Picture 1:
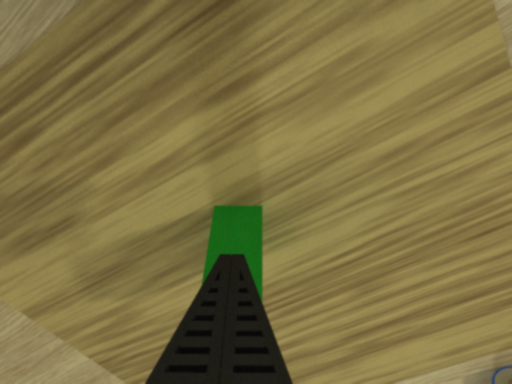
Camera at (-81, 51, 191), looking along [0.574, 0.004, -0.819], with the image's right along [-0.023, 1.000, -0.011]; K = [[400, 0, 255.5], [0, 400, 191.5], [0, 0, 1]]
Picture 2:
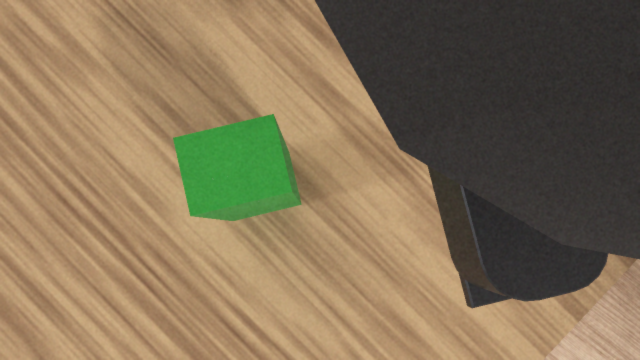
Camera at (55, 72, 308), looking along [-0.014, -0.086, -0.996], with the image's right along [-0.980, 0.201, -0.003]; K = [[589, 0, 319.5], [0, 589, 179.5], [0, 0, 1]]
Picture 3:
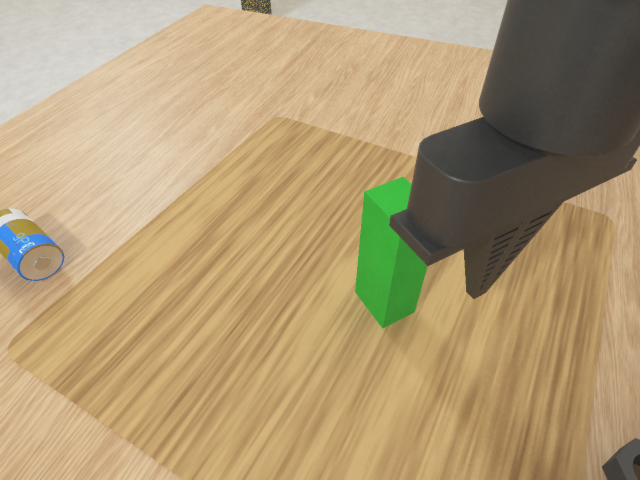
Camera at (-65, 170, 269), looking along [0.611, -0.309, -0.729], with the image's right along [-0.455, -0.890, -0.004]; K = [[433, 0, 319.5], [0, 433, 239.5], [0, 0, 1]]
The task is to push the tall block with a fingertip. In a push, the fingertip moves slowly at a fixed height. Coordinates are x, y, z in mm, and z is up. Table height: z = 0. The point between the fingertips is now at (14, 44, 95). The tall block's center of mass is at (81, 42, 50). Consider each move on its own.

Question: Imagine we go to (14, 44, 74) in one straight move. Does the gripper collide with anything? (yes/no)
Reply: no

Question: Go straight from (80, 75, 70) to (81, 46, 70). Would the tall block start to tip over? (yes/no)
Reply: yes

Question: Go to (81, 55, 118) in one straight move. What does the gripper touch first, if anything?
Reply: Nothing

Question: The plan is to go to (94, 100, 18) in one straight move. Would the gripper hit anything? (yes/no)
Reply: yes

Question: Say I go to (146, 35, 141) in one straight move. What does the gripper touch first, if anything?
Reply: Nothing
